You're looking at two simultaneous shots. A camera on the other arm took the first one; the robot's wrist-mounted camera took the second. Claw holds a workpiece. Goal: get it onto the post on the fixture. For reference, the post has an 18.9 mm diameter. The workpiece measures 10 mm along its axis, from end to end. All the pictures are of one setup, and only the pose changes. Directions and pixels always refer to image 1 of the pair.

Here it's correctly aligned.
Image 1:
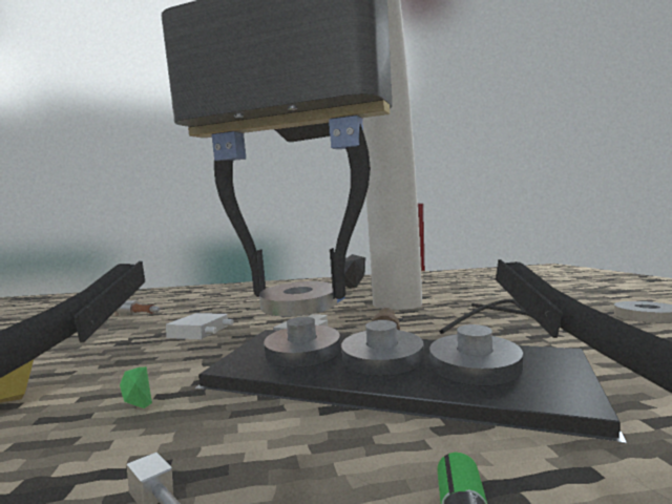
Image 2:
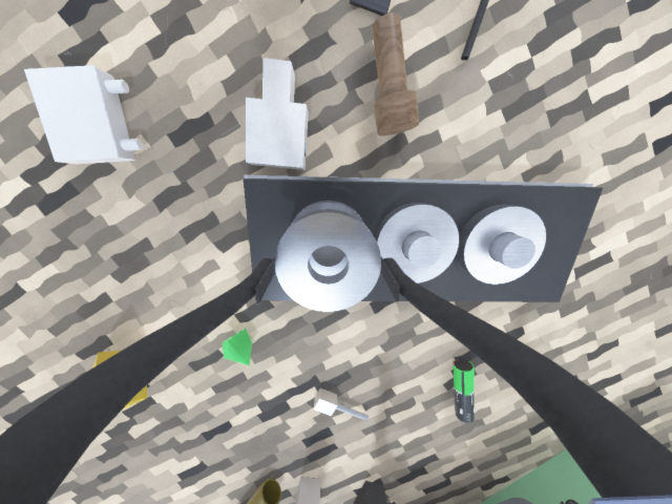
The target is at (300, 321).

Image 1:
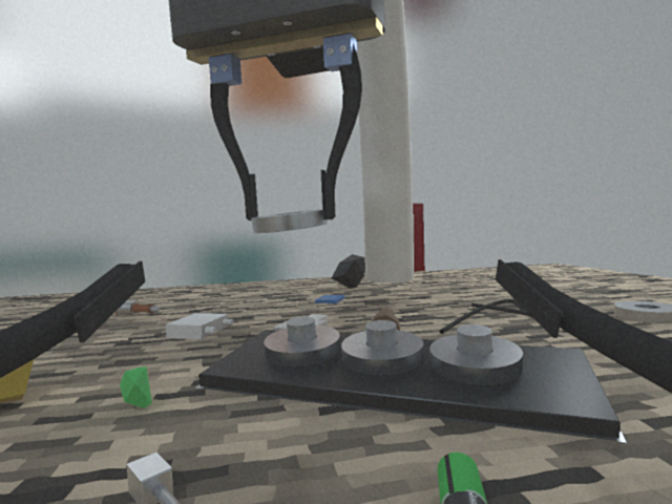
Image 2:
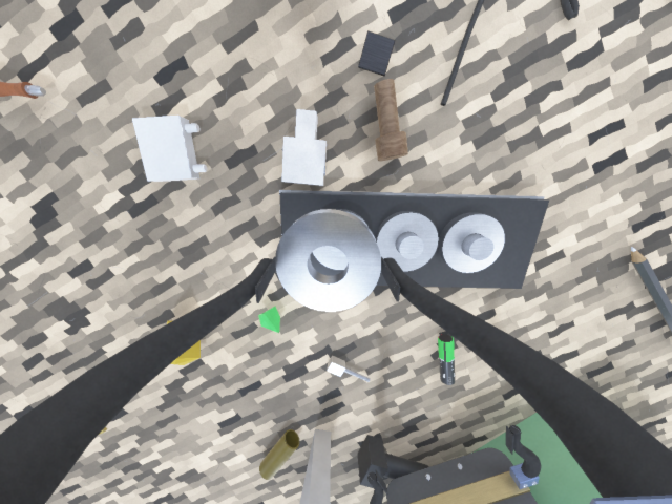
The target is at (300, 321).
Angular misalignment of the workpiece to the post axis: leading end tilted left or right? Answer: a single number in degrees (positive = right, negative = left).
2.9
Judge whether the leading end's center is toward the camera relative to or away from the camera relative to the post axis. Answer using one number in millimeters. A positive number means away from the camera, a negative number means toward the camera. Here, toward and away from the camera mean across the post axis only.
15.2
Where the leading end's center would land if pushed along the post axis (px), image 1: (298, 314)
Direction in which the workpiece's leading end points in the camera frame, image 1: [0.12, 0.98, 0.14]

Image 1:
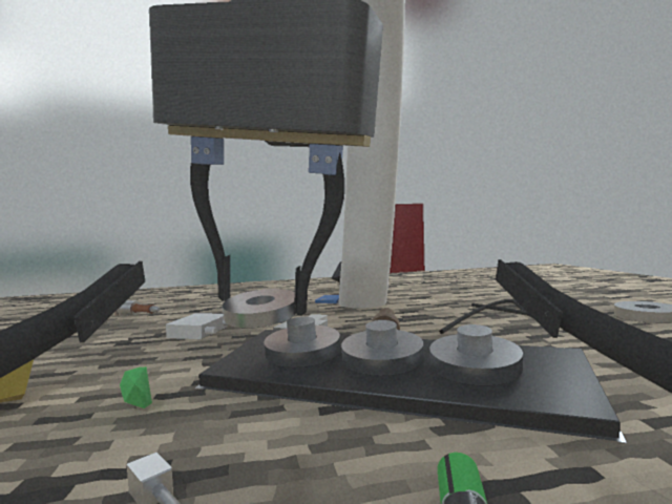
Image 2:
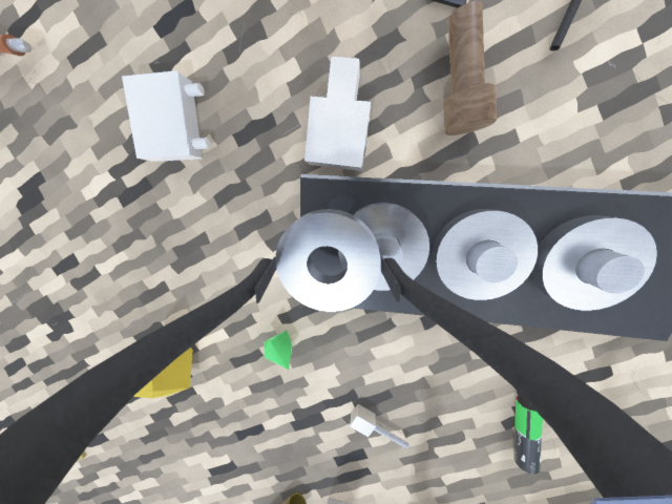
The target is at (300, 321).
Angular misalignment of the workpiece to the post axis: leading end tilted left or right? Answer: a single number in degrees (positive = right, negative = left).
0.9
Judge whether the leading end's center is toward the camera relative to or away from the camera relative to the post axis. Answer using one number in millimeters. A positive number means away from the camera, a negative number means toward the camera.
11.6
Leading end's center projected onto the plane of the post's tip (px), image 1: (262, 320)
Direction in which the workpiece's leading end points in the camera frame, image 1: [0.08, 0.98, 0.21]
